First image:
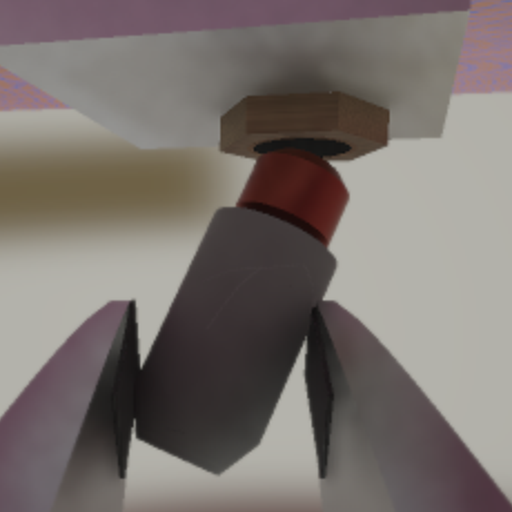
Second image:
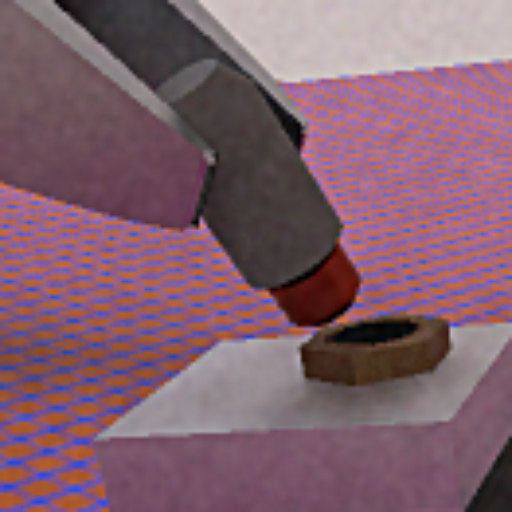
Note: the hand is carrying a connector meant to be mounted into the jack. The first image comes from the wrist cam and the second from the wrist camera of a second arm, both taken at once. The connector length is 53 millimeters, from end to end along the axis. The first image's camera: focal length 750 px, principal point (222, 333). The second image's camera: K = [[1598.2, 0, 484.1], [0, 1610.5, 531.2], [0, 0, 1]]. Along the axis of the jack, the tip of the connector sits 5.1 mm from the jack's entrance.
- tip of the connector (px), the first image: (308, 168)
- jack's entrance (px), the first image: (301, 148)
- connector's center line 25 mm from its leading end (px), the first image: (248, 300)
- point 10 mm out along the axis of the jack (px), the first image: (300, 204)
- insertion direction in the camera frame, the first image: [0.01, -1.00, -0.04]
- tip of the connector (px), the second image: (330, 307)
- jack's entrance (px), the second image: (374, 333)
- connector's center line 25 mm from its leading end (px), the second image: (263, 206)
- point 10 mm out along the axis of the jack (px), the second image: (366, 283)
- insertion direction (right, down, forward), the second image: [0.12, 0.92, 0.36]
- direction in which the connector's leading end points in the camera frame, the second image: [0.46, 0.69, 0.56]
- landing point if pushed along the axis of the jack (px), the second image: (334, 332)
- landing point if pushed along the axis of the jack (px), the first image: (308, 137)
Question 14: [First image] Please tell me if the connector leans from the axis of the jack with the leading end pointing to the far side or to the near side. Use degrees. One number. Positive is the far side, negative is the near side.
+15
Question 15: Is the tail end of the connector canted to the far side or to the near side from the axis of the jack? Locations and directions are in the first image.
near side
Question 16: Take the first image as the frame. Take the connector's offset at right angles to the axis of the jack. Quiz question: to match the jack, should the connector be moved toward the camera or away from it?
Away from it
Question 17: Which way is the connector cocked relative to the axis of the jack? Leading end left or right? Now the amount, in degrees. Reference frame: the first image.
22° right
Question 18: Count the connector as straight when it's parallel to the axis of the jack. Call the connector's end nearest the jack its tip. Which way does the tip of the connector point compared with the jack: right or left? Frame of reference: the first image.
Right
